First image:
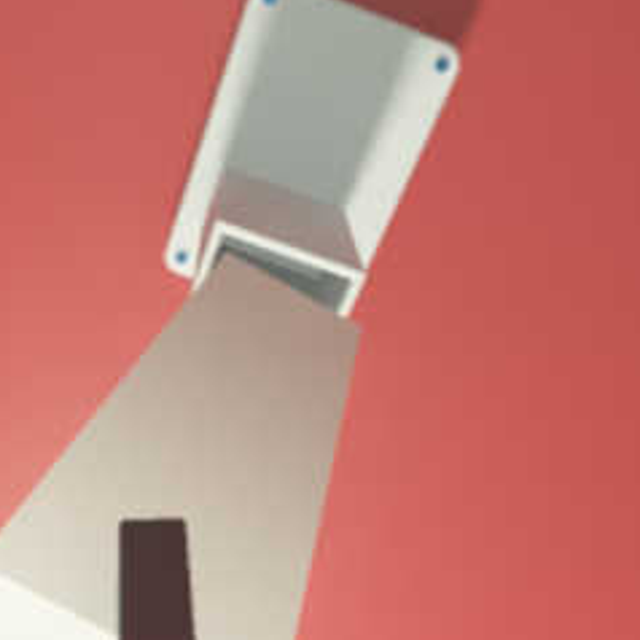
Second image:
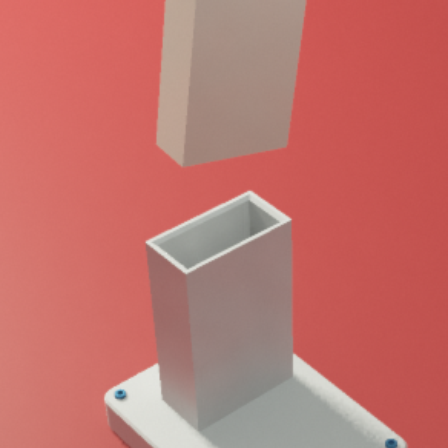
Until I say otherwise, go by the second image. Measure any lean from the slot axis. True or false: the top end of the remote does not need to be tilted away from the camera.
True

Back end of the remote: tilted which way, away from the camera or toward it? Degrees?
Away from the camera, 6°

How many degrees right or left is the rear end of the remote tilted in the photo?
8° right.

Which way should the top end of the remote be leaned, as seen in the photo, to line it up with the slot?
Left

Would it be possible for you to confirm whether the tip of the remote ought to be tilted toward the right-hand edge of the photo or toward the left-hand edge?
It ought to be tilted toward the right-hand edge.

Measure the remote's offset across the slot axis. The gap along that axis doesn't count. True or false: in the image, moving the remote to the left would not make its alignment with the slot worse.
True

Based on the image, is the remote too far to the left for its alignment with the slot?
No

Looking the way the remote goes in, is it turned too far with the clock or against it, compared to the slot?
With it
